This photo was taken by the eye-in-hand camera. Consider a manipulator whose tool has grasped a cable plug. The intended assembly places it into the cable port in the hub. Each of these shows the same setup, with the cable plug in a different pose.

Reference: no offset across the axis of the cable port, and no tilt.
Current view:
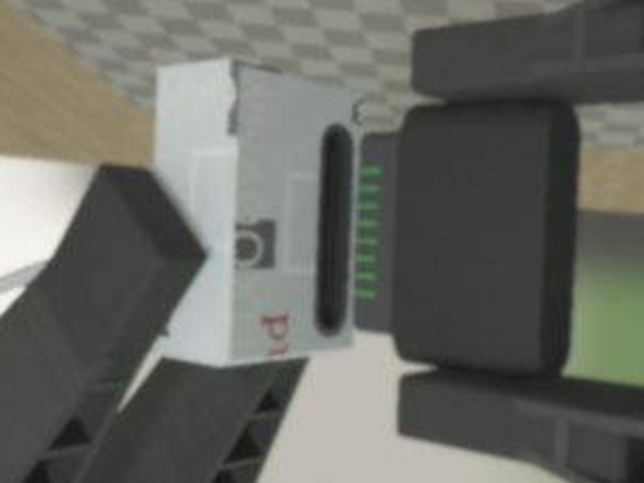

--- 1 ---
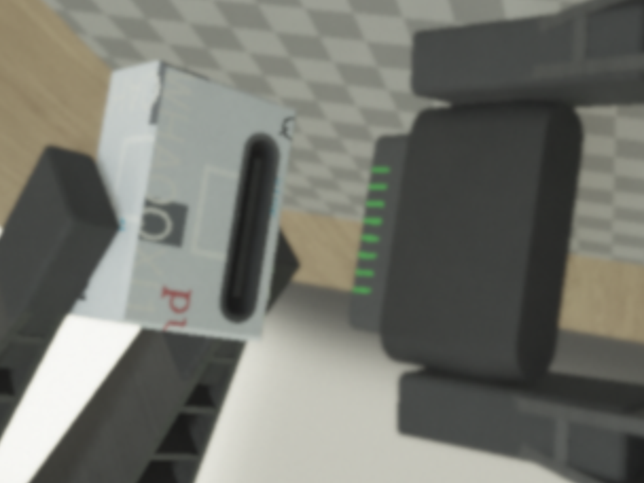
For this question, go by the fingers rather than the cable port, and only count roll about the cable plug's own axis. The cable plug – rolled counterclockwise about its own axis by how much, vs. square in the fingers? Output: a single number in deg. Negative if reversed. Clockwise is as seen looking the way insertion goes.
-9

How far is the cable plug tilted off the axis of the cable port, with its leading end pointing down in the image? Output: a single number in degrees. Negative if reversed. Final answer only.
-1

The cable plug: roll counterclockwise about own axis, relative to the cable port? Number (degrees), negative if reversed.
0

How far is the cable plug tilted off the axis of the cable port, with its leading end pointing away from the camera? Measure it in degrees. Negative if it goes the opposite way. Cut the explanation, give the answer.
-2

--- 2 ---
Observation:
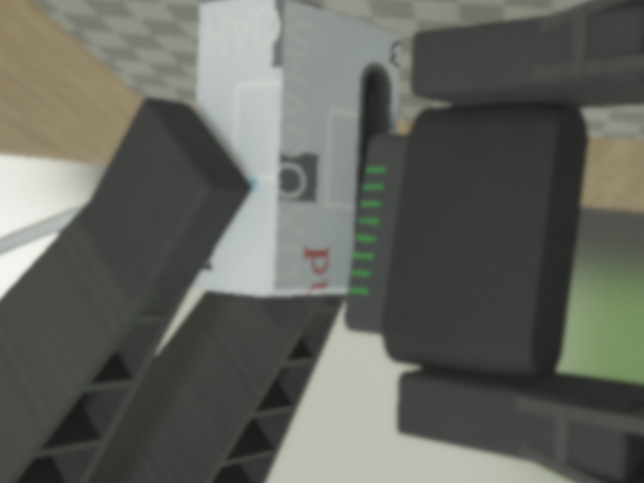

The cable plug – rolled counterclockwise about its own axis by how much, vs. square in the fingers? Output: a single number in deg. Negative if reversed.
-9

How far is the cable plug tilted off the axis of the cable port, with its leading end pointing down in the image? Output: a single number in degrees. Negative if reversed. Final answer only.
0

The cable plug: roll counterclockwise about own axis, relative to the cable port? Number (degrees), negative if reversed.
-9

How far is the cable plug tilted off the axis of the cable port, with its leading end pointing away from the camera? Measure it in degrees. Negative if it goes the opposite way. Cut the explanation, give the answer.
0
